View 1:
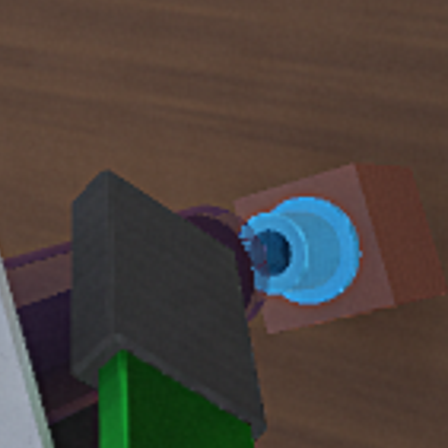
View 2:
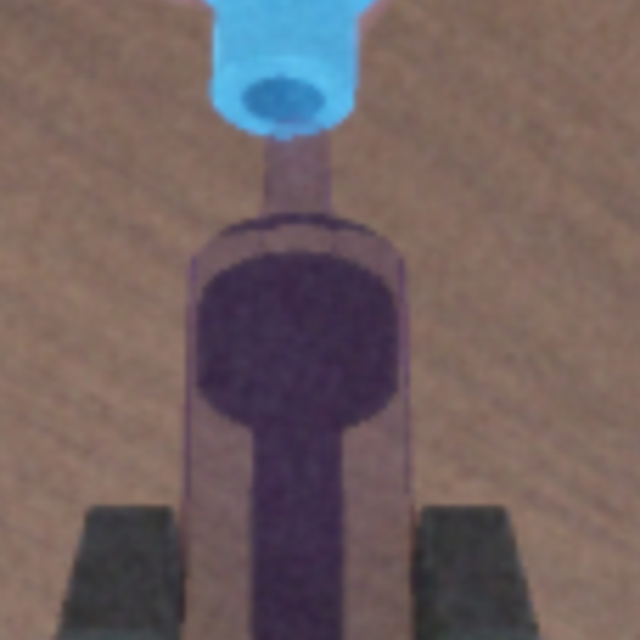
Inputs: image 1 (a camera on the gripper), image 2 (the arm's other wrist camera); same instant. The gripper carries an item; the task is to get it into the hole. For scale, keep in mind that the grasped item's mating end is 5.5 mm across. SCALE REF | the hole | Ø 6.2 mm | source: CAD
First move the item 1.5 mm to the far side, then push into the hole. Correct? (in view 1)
No. That move goes the wrong way. Swing the item's rear end 7 deg toward the top of the picture and 2 deg to the far side, pivoting on its leading end. Move the item 1.5 mm to the near side. Then slide it straight in.
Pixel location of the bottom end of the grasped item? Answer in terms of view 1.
(251, 253)
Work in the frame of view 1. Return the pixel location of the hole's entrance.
(270, 253)
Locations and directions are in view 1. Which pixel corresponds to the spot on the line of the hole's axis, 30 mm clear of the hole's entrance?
(156, 262)
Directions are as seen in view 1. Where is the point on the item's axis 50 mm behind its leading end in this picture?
(52, 329)
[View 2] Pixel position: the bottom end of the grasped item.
(297, 135)
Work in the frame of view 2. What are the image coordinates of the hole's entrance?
(282, 100)
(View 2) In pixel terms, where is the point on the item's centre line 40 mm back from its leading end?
(297, 604)
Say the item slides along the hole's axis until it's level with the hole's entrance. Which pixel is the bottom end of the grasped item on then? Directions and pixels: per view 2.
(298, 108)
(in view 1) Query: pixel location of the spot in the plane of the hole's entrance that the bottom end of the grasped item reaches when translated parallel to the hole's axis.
(259, 252)
